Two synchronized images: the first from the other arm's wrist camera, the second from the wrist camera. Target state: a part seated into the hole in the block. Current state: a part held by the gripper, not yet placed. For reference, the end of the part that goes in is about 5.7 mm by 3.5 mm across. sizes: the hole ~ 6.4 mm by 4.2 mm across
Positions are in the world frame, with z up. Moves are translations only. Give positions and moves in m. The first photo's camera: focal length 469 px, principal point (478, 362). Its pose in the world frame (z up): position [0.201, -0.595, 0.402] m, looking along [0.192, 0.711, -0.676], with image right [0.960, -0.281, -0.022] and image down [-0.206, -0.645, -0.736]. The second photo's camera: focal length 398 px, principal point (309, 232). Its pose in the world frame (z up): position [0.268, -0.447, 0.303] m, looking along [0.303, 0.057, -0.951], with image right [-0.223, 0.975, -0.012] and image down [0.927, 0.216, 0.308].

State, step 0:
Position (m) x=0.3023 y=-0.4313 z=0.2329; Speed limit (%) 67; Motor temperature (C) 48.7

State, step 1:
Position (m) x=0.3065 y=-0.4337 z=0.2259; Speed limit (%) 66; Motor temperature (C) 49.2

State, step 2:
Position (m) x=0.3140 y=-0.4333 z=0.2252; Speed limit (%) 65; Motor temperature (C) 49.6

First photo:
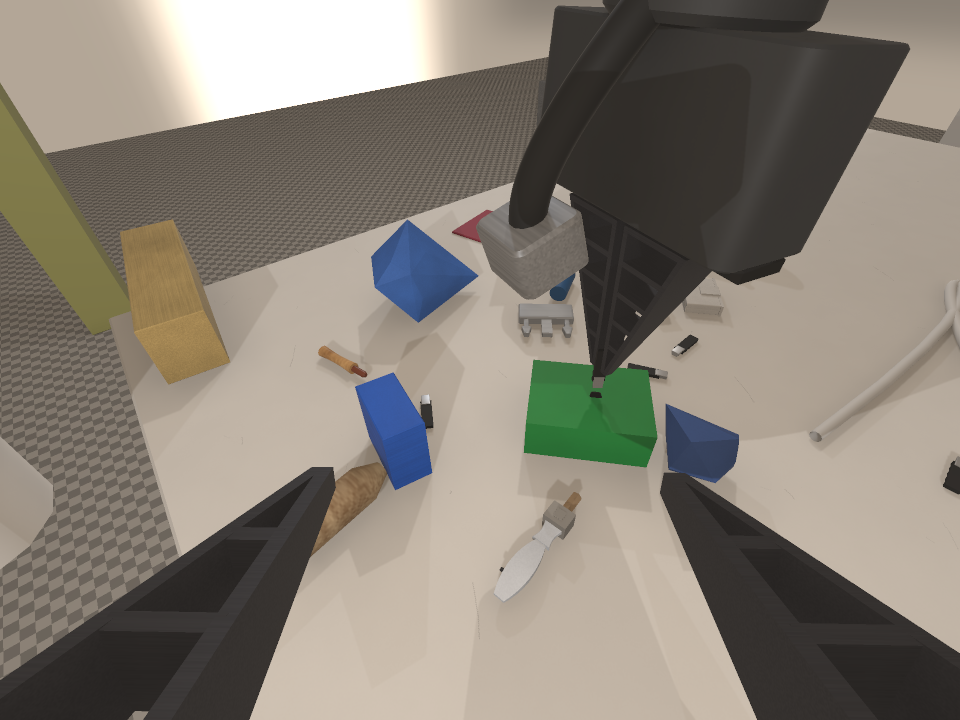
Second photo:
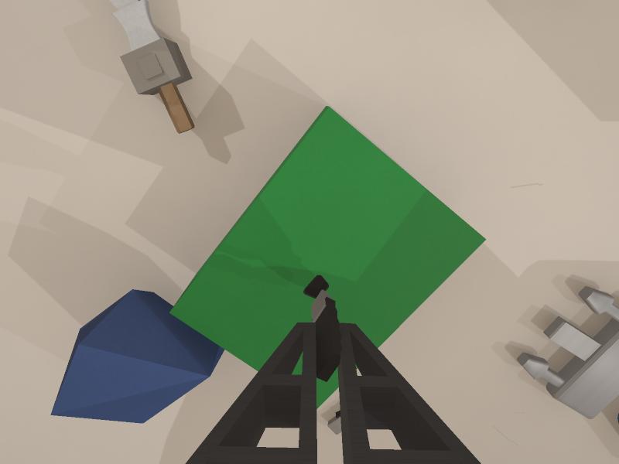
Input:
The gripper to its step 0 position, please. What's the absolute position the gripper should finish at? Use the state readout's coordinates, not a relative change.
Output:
x=0.3023 y=-0.4313 z=0.2329
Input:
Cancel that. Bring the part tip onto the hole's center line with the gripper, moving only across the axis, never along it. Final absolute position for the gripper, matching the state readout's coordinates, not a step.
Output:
x=0.3134 y=-0.4348 z=0.2252
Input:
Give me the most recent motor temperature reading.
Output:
49.6 C
